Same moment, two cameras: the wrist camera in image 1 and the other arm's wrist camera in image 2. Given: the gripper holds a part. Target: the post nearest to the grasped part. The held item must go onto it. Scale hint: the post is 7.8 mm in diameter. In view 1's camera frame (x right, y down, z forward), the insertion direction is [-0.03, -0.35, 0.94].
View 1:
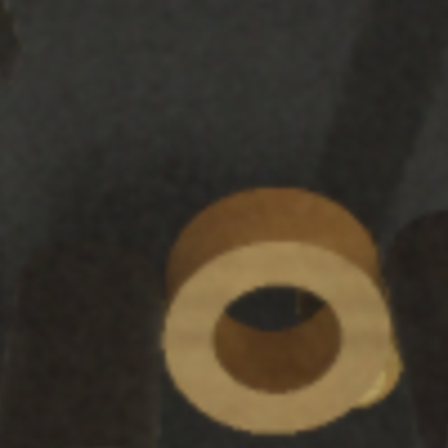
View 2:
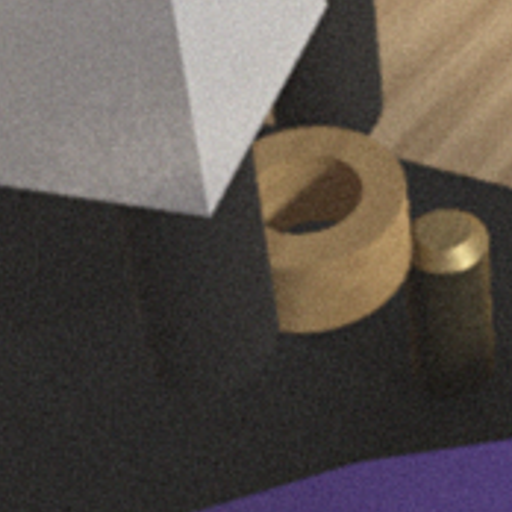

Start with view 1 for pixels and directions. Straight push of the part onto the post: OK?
Not yet. Shift the part 5.5 mm right and 10.3 mm farther from the camera. Then push it straight on.
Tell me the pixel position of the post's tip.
(354, 378)
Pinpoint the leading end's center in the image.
(272, 279)
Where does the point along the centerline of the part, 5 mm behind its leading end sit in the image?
(275, 316)
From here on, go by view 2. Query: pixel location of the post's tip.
(443, 229)
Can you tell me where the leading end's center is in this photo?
(314, 259)
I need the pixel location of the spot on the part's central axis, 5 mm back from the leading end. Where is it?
(309, 218)
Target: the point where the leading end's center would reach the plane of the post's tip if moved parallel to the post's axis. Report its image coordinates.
(314, 260)
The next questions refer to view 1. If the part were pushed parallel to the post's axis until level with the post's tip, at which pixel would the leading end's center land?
(272, 278)
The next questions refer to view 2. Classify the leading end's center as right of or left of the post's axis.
left
